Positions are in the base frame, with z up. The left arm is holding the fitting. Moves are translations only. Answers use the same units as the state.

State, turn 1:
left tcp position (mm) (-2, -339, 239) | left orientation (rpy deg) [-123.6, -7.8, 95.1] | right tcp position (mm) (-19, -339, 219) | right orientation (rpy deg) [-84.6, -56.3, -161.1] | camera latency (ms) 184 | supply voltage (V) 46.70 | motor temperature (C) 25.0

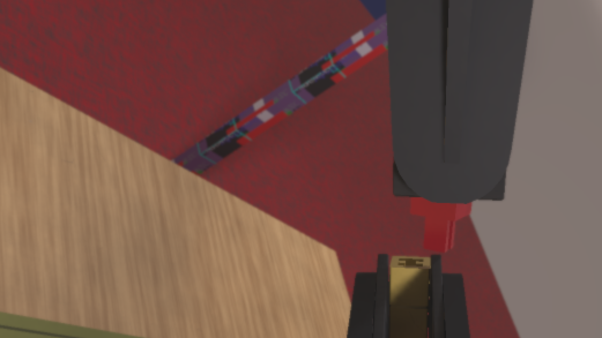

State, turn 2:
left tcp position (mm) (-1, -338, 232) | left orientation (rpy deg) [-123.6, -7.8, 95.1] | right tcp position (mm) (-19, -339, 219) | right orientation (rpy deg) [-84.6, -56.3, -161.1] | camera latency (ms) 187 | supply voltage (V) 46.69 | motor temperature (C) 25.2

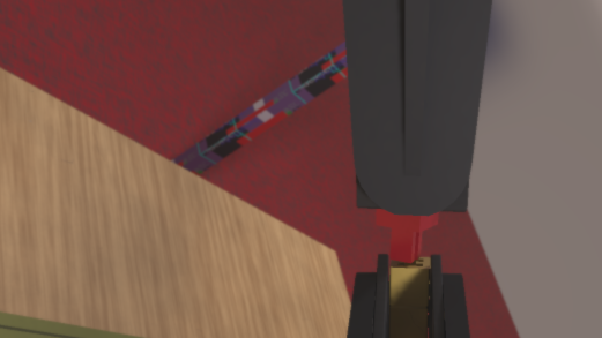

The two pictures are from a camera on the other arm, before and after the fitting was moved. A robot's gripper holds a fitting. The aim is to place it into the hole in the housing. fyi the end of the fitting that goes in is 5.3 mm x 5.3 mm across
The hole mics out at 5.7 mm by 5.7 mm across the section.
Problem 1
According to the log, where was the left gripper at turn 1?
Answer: (-2, -339, 239)
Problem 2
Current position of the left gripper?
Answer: (-1, -338, 232)
